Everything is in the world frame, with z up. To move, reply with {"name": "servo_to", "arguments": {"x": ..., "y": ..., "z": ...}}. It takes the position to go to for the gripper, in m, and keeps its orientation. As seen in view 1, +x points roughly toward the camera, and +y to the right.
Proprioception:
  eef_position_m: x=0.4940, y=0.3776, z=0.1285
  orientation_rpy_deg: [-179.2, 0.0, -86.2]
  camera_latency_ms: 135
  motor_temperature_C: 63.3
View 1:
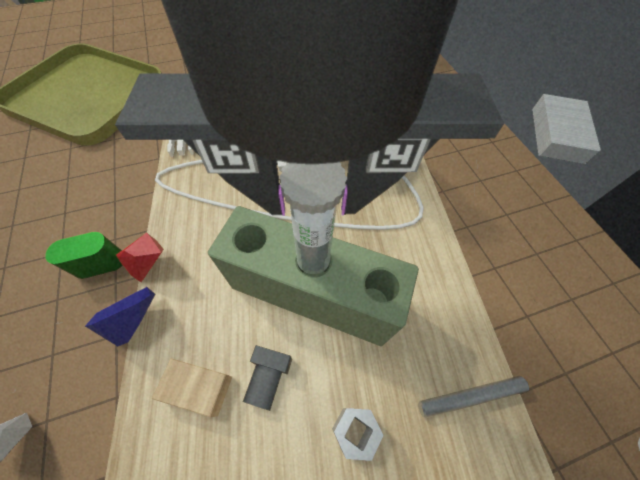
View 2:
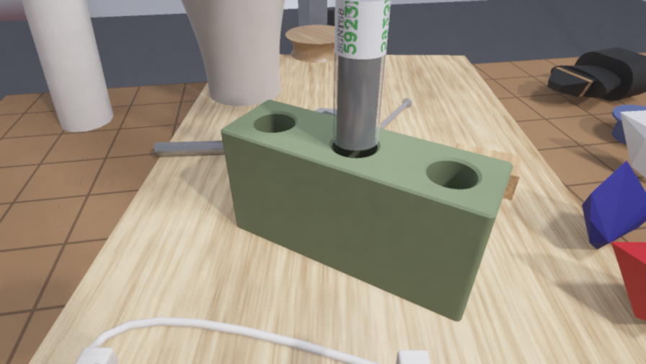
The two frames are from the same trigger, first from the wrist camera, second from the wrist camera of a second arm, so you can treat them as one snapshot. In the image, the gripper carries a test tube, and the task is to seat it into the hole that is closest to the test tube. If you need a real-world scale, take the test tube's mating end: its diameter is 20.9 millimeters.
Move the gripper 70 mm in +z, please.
{"name": "servo_to", "arguments": {"x": 0.4940, "y": 0.3776, "z": 0.1985}}
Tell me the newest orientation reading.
[-179.2, 0.0, -86.2]
